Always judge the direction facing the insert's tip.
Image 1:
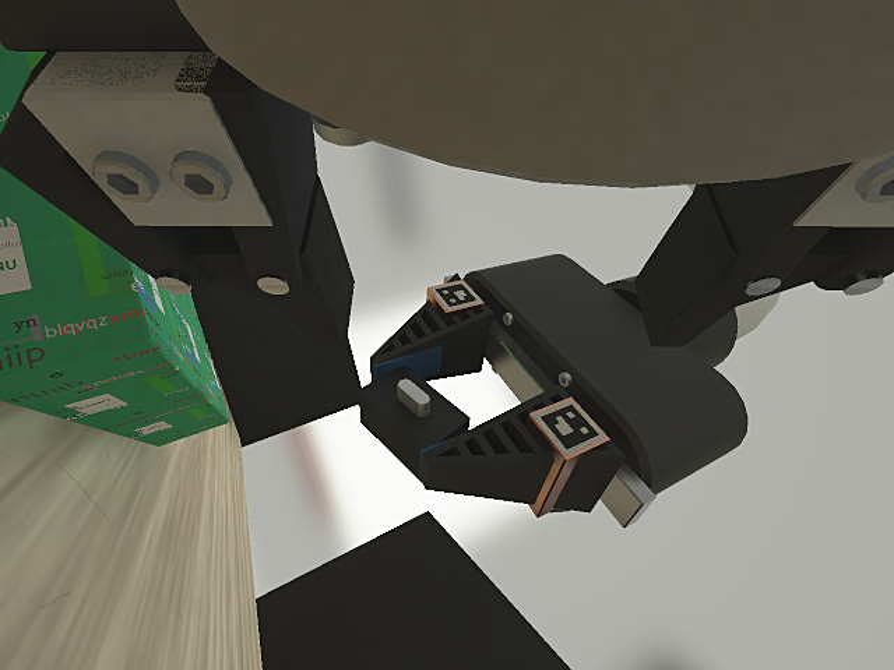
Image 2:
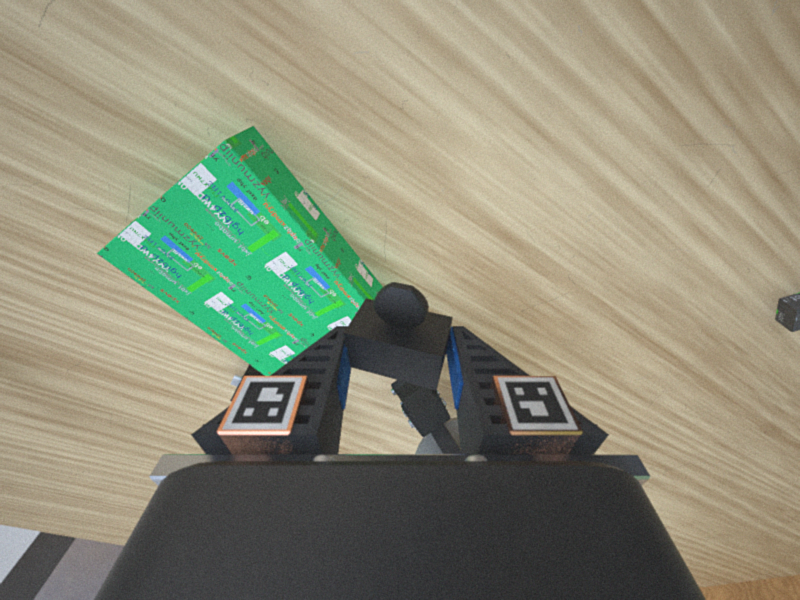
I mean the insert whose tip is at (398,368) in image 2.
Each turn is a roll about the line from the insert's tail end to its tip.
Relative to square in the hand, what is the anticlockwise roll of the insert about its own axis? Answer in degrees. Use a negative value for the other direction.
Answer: 17
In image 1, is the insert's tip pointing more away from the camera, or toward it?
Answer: toward
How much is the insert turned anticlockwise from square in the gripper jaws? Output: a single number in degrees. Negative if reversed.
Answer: 17
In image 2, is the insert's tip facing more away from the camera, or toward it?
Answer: away
